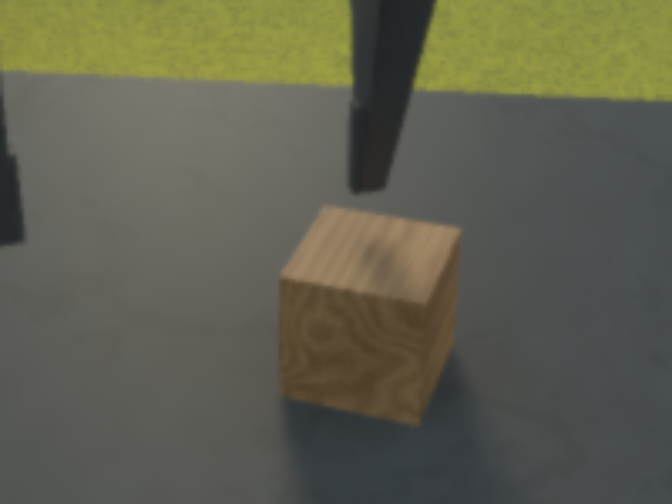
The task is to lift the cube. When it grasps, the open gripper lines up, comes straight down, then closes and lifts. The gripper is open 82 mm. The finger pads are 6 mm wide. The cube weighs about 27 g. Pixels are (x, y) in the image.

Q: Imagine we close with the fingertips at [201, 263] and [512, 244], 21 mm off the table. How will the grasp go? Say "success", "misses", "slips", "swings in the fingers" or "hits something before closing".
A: slips
